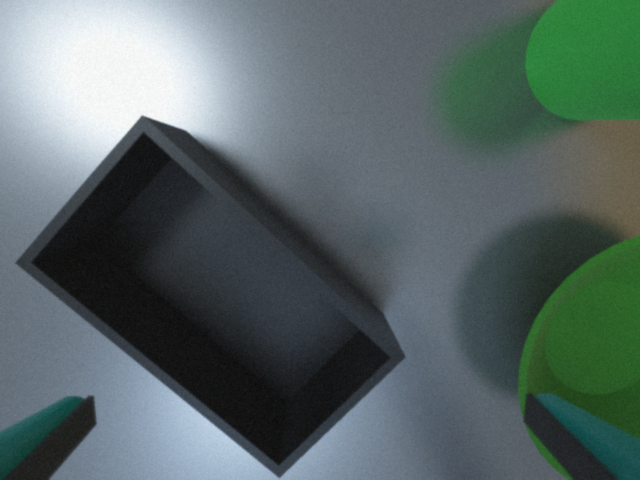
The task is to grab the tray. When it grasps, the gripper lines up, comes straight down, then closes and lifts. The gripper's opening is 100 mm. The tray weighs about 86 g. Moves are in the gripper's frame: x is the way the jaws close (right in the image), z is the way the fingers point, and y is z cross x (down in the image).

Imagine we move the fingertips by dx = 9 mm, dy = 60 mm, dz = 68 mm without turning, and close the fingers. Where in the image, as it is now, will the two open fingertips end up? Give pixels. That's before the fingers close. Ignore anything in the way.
(215, 444) and (447, 442)

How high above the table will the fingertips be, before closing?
34 mm

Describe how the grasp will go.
A finger catches its edge, and pushes it aside.

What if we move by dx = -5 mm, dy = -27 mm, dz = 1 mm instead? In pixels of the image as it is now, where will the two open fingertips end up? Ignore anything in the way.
(66, 294) and (513, 294)

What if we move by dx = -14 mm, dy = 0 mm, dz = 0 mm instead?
(35, 411) and (464, 408)
